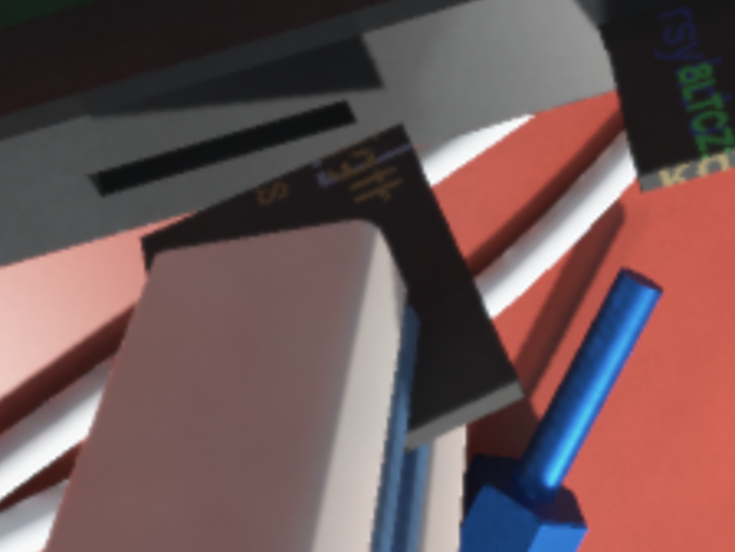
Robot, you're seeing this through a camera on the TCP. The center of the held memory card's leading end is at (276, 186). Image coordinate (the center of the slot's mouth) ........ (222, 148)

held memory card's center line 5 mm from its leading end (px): (287, 221)
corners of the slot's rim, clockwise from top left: (86, 175), (346, 99), (357, 122), (101, 197)
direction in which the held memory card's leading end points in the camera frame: [-0.34, -0.49, 0.80]
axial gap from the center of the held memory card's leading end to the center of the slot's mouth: 6.6 mm
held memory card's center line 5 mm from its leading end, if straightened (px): (273, 227)
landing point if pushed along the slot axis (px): (280, 136)
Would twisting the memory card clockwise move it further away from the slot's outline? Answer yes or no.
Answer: Yes
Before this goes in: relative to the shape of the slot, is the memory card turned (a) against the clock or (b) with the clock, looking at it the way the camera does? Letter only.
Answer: b
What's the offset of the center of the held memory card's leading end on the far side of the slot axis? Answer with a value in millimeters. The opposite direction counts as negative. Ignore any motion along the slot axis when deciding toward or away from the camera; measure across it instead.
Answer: -2.0
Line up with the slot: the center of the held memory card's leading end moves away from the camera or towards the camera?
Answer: away
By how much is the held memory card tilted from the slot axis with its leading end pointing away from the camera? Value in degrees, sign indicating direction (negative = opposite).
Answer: 7
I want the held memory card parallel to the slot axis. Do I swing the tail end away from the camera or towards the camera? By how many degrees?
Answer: 7° away
